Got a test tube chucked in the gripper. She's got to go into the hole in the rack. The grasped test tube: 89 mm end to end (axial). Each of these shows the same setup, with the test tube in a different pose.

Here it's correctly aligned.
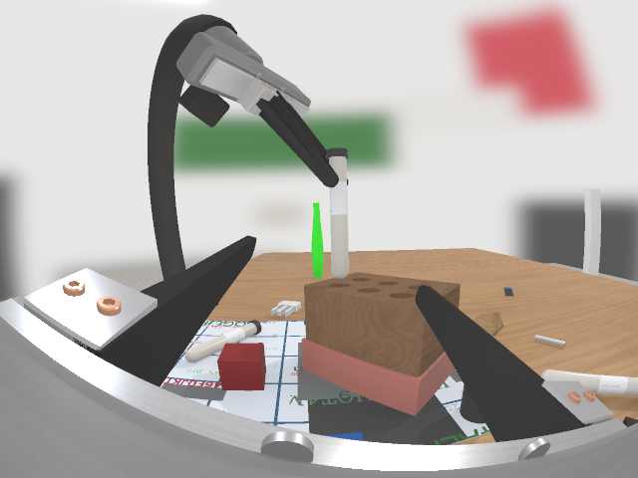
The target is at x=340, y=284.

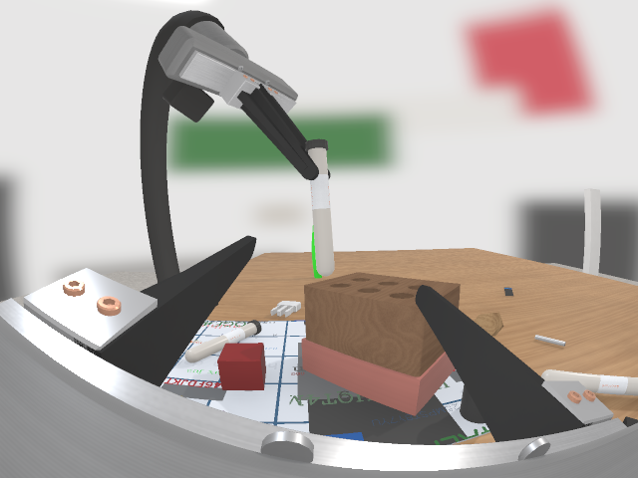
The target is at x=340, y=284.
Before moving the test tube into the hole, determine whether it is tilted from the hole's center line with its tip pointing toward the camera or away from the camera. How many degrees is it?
0°
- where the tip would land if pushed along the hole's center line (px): x=326, y=288
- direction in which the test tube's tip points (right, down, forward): [0.07, 1.00, 0.06]

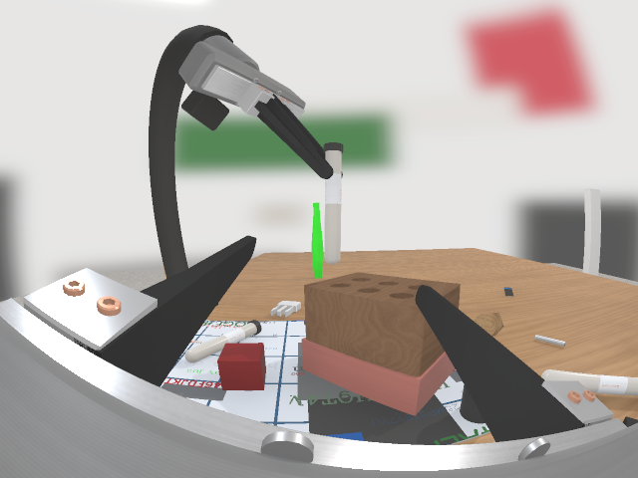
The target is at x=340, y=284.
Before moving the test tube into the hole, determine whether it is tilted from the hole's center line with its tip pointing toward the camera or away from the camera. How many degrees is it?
toward, 2°
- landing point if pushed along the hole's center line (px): x=332, y=281
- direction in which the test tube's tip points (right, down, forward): [-0.01, 1.00, 0.04]

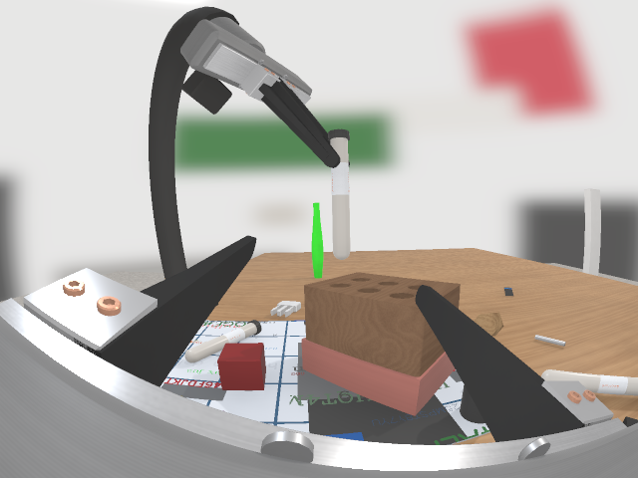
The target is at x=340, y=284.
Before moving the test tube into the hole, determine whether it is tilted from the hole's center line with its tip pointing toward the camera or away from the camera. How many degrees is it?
0°
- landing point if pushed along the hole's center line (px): x=342, y=284
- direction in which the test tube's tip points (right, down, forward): [0.02, 1.00, 0.06]

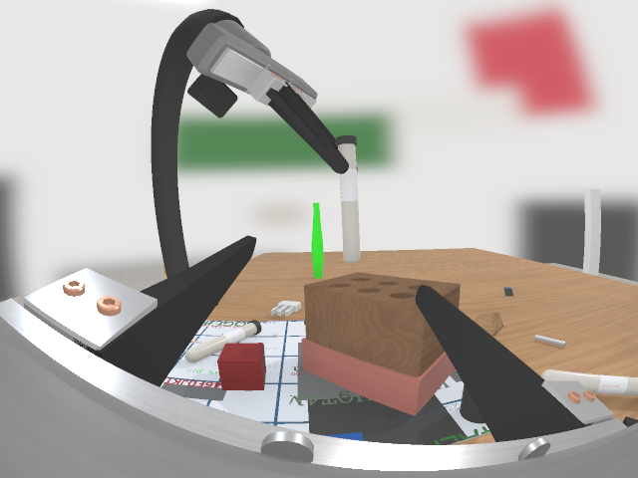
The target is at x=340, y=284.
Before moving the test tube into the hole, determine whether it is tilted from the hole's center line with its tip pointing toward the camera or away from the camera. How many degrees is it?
away, 3°
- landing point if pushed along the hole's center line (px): x=352, y=282
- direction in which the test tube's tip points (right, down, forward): [0.05, 0.99, 0.11]

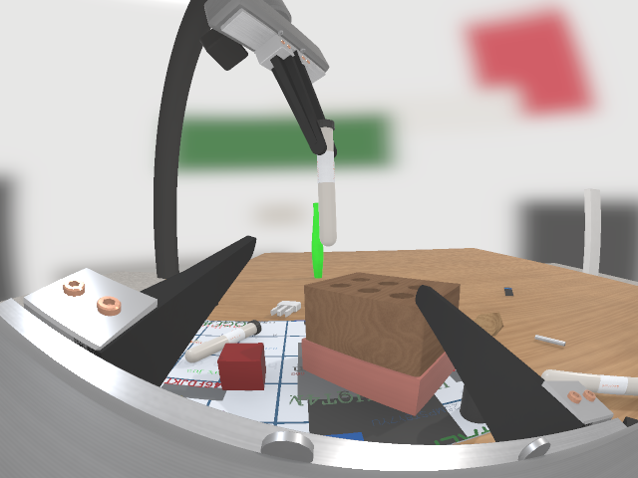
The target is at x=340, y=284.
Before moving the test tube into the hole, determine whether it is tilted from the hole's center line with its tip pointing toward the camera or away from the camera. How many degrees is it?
0°
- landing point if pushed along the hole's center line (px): x=329, y=283
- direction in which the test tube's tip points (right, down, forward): [0.03, 1.00, 0.06]

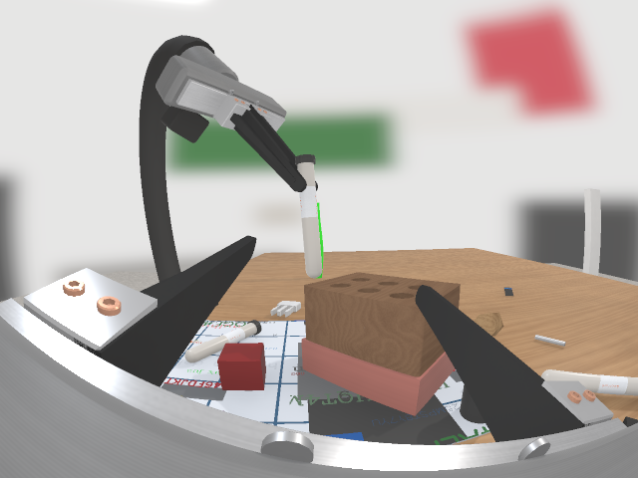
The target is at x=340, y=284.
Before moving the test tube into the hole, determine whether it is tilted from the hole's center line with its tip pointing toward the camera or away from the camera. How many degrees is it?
toward, 2°
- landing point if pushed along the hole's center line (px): x=314, y=282
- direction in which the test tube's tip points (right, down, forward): [0.08, 1.00, 0.03]

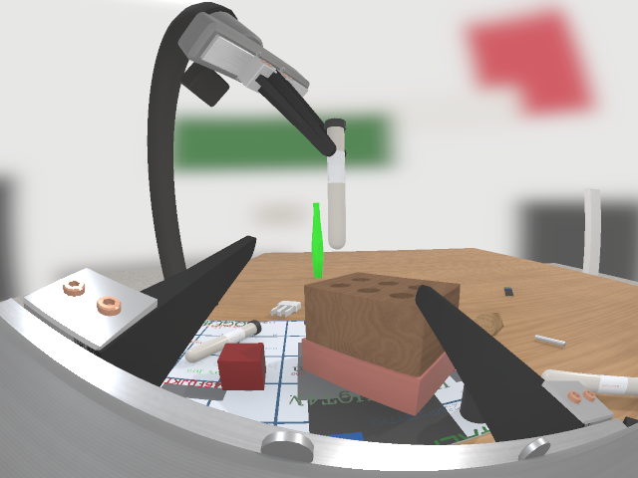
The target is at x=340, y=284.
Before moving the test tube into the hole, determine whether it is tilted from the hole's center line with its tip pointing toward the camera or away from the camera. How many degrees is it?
toward, 2°
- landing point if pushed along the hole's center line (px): x=337, y=286
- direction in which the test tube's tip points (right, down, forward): [0.01, 1.00, 0.02]
